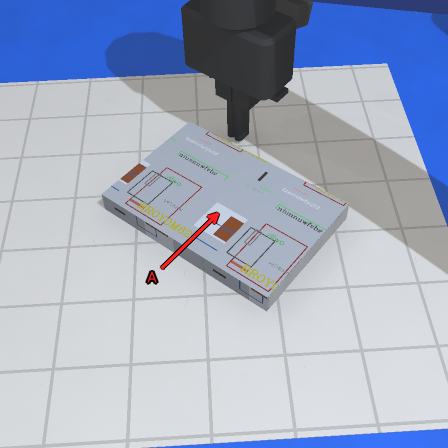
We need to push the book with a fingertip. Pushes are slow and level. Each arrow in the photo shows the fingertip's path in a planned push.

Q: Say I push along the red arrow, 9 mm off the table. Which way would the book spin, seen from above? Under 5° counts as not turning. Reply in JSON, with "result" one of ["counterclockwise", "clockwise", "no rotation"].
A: {"result": "no rotation"}
